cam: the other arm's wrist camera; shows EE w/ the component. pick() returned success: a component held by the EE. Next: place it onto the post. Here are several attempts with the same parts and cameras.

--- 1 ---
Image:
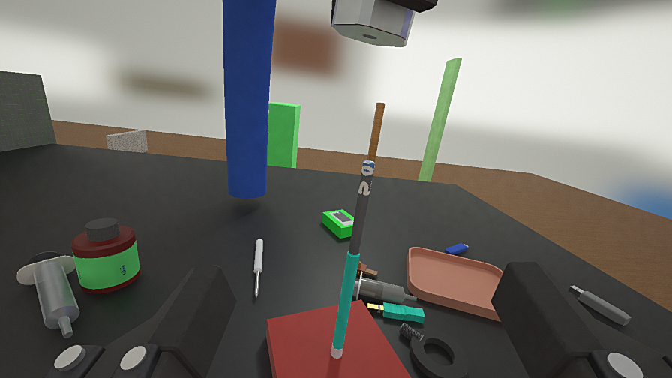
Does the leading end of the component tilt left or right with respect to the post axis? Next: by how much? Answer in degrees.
5 degrees left
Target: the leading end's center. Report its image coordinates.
[369, 36]
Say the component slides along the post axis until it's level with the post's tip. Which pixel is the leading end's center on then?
[351, 161]
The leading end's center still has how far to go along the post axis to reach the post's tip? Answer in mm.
56 mm

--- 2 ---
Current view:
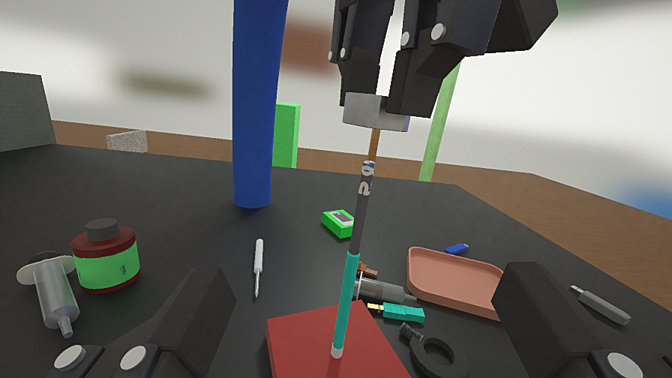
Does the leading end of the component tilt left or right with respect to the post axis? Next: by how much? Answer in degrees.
0 degrees
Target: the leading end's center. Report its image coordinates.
[375, 126]
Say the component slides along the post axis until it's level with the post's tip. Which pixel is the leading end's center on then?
[369, 161]
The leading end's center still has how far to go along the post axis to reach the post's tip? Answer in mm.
18 mm

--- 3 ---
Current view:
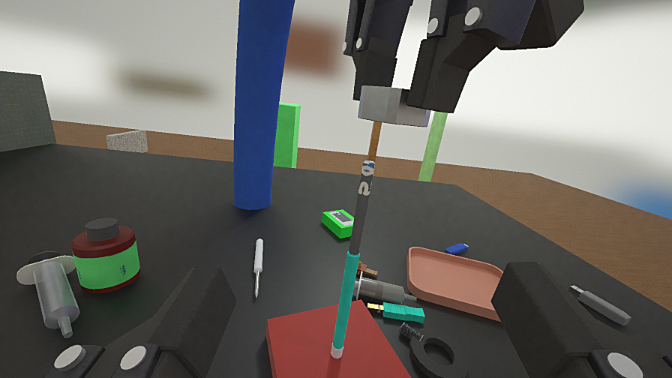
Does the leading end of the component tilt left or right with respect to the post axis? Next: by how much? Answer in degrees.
1 degree right
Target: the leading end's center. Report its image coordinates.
[392, 121]
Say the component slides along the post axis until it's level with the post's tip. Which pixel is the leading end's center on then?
[383, 165]
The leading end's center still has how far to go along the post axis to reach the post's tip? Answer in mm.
22 mm

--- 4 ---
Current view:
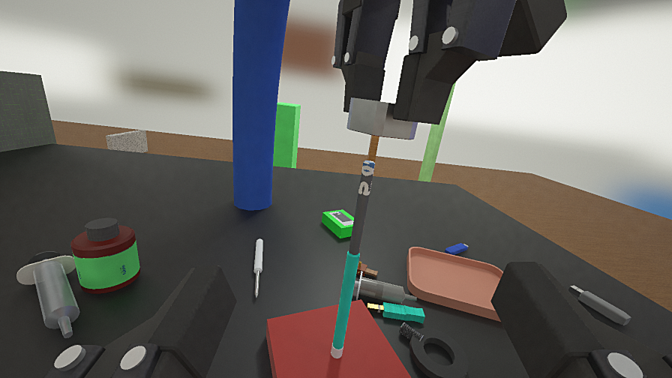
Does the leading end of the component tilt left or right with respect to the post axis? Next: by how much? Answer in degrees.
1 degree left
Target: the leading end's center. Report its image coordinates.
[380, 132]
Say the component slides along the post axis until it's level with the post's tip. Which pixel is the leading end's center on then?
[375, 164]
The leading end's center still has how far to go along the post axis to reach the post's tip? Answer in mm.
16 mm

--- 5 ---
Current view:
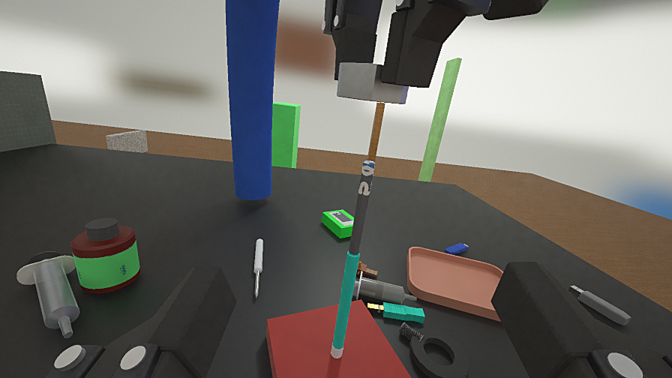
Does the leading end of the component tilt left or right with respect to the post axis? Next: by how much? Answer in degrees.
1 degree right
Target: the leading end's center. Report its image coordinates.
[371, 100]
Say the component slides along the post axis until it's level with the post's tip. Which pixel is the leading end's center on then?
[361, 161]
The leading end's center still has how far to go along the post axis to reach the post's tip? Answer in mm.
30 mm
